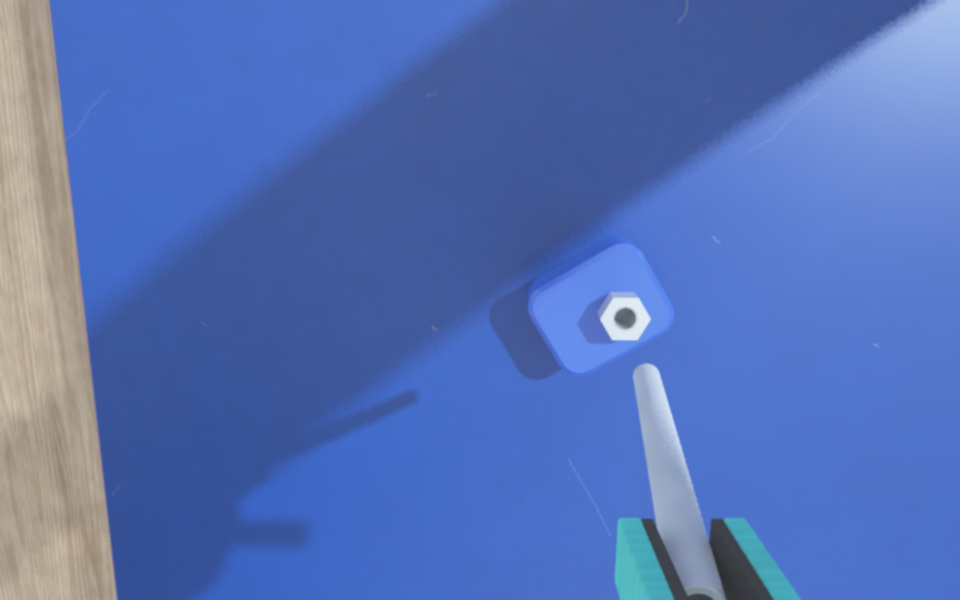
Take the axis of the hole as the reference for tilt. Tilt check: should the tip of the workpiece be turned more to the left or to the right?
left
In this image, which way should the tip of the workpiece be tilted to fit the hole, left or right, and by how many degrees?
Left, 5 degrees
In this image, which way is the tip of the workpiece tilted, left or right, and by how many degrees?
Right, 5 degrees
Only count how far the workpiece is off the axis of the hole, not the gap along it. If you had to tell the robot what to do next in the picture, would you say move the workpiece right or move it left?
I'd say move it right.
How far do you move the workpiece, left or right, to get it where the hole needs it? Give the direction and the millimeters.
4.6 mm right
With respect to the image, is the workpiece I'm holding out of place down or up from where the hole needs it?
up
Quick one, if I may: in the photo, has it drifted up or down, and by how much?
Up, 3.7 mm
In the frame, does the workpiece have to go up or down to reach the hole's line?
It has to go down in the frame.
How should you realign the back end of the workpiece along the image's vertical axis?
Tilt it down
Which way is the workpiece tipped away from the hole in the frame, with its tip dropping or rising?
dropping
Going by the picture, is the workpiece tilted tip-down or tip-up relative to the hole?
tip-down
